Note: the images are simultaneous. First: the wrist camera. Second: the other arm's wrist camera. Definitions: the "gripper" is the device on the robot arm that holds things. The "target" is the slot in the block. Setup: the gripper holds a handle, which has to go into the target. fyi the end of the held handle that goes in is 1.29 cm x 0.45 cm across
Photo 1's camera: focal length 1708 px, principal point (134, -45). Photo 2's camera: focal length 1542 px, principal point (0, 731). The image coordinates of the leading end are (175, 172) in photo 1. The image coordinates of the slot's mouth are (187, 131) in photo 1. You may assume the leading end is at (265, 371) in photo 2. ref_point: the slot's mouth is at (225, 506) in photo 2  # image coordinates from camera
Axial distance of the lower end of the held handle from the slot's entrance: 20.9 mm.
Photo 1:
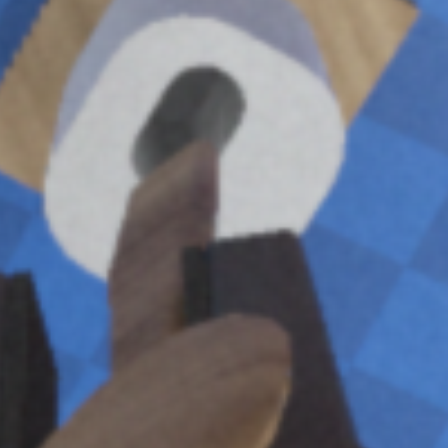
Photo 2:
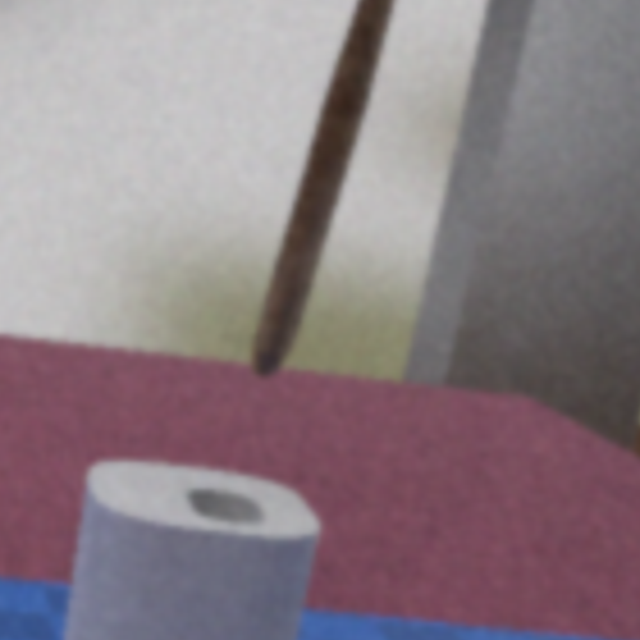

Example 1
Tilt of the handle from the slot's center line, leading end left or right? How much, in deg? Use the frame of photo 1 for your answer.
right, 2°
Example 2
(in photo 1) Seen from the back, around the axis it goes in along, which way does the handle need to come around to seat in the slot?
Counterclockwise
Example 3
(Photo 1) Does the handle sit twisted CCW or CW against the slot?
It sits twisted 22° CW.
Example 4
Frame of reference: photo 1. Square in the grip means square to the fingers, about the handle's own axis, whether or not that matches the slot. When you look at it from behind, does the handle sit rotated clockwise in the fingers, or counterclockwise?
counterclockwise
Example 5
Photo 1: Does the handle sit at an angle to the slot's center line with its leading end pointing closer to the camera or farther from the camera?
farther
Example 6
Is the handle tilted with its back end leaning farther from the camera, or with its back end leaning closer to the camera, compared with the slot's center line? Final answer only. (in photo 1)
closer
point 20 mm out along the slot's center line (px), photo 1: (189, 180)
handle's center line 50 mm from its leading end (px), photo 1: (157, 284)
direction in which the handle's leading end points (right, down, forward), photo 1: [0.06, -0.08, 0.99]
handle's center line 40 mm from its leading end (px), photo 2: (350, 87)
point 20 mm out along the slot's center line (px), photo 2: (249, 375)
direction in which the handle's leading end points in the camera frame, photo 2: [-0.21, 0.86, 0.46]
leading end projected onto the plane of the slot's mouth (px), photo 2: (239, 508)
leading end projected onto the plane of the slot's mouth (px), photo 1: (174, 122)
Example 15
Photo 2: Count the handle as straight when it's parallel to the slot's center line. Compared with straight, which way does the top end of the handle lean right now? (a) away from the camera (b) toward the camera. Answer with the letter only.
b
